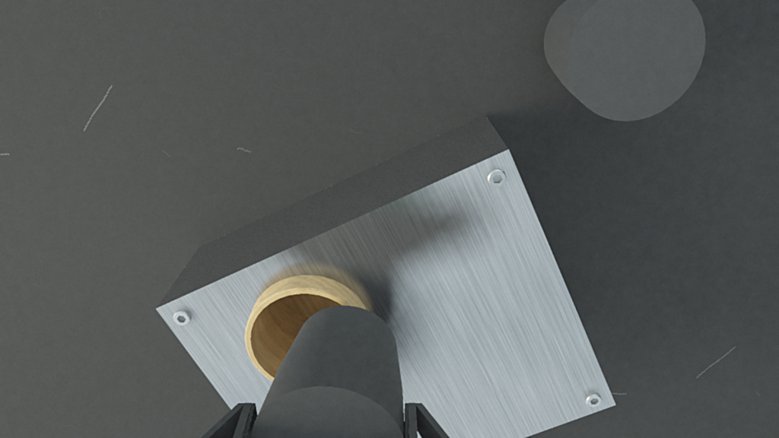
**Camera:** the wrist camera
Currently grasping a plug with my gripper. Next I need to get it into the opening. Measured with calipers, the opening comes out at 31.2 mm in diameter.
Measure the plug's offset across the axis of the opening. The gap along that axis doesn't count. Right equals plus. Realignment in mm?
-10.8 mm
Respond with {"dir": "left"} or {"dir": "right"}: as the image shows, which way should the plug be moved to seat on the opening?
{"dir": "left"}
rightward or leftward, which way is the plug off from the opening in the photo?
rightward
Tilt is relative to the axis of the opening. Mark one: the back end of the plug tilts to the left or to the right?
left
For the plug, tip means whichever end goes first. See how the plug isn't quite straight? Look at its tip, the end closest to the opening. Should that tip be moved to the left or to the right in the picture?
Left
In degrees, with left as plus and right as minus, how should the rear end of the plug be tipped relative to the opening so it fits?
-2°
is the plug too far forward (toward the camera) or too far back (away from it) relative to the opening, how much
too far forward, 2.6 mm
